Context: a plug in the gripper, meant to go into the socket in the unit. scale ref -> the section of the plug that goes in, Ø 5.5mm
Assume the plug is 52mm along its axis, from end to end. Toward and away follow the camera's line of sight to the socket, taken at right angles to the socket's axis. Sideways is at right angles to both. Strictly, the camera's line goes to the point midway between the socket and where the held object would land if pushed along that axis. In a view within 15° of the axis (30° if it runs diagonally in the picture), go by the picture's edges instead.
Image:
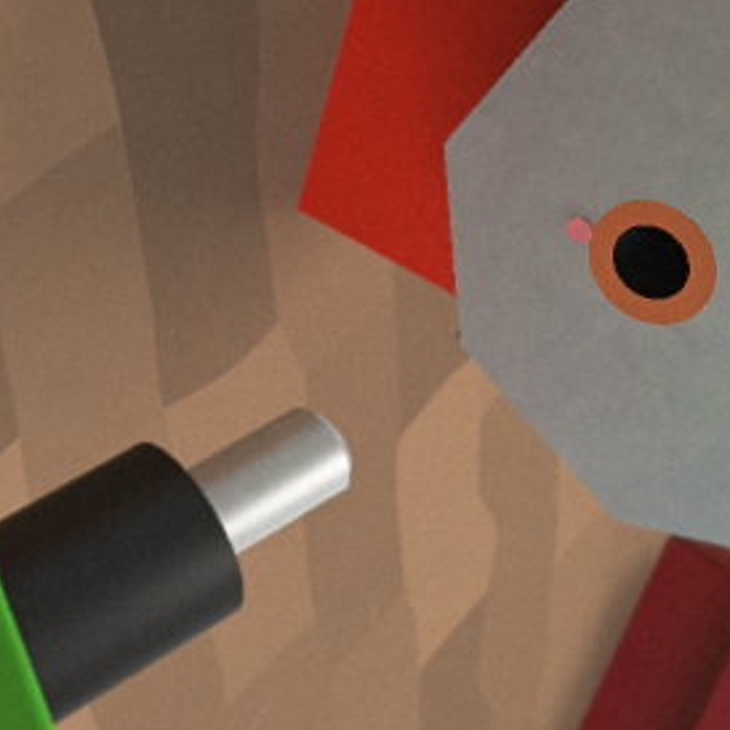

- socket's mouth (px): [650, 262]
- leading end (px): [328, 442]
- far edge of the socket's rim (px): [618, 276]
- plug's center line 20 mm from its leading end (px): [58, 601]
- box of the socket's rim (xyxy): [612, 224, 689, 299]
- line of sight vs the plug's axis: 63°
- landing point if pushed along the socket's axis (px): [628, 304]

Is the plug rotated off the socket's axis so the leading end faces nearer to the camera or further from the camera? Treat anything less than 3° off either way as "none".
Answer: nearer

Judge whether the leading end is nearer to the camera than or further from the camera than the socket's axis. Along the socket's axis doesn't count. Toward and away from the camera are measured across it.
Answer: further

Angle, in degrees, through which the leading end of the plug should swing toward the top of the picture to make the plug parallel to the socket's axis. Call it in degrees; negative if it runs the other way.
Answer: -5

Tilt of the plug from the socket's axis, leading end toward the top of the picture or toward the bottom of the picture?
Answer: up
